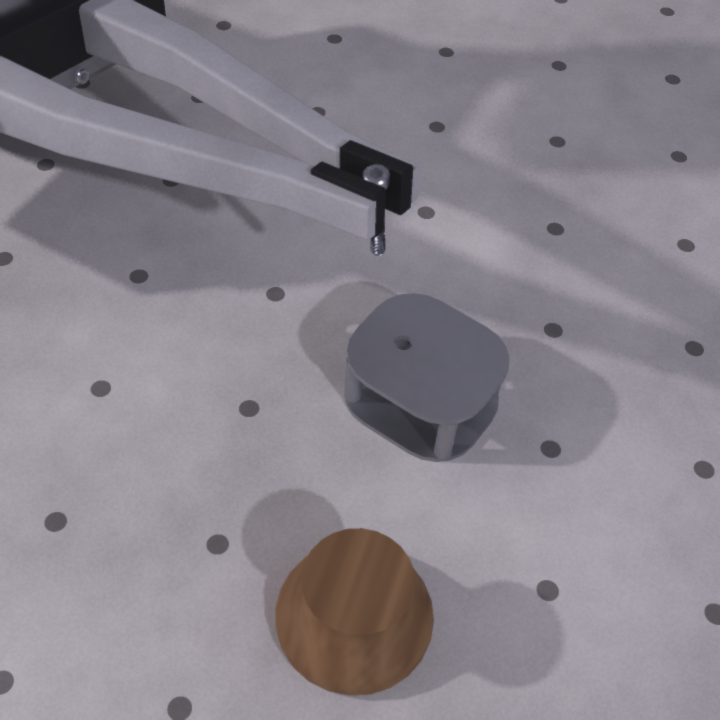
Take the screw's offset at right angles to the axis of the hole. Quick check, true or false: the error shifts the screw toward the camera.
False
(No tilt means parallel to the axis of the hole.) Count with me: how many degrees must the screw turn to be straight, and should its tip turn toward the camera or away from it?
7 degrees, toward the camera.
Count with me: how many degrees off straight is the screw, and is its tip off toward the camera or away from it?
7 degrees, away from the camera.
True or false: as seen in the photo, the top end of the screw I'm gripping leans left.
True
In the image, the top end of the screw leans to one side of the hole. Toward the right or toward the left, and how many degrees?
Toward the left, 4°
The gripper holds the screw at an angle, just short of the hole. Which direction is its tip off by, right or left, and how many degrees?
Right, 4 degrees
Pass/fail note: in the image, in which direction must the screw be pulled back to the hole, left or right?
Right
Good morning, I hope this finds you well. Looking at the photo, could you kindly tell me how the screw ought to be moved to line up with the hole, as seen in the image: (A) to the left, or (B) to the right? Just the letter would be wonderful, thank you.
B
